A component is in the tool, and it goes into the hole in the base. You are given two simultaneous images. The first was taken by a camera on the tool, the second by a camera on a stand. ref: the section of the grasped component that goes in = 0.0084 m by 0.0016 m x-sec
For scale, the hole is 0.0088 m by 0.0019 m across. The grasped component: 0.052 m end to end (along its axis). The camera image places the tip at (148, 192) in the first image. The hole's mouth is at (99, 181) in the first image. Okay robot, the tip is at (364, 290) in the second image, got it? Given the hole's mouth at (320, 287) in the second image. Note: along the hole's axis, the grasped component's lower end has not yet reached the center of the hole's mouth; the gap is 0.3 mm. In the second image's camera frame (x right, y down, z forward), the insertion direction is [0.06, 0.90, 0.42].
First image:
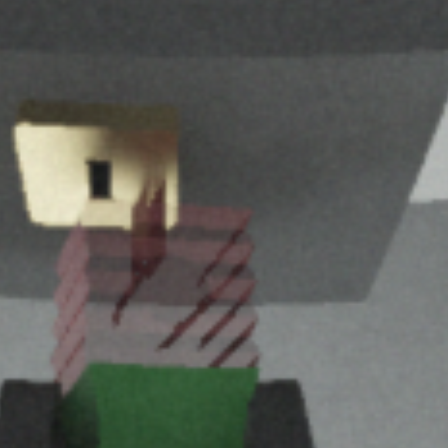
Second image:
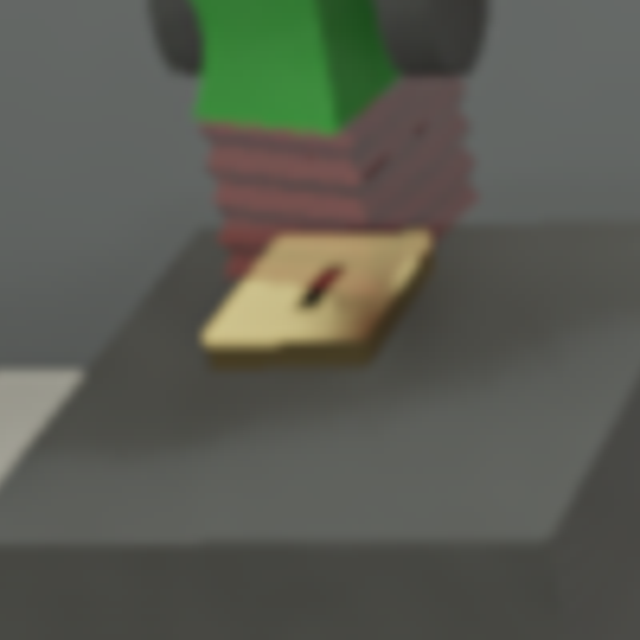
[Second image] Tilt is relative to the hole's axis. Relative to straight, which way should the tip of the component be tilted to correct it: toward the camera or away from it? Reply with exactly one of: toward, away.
toward
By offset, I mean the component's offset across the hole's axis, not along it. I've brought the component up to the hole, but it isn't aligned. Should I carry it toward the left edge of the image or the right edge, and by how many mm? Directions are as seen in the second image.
The left edge, 3.7 mm
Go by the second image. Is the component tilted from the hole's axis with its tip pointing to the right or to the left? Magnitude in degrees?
Left, 1°
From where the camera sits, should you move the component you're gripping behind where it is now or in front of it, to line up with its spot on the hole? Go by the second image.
Behind
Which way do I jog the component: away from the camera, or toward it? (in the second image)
away
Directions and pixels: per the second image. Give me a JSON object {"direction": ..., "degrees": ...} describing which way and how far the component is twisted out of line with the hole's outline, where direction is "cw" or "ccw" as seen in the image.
{"direction": "cw", "degrees": 12}
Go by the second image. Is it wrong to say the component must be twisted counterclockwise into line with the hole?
No
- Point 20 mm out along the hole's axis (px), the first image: (87, 369)
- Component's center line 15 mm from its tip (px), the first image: (147, 332)
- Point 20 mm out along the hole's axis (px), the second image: (282, 78)
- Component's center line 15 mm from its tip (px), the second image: (339, 137)
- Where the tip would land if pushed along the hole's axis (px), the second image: (365, 293)
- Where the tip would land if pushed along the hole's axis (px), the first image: (148, 189)
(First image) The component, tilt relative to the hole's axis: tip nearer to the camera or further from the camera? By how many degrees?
Nearer, 3°
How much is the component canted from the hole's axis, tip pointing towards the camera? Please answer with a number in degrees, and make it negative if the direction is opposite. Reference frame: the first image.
+3
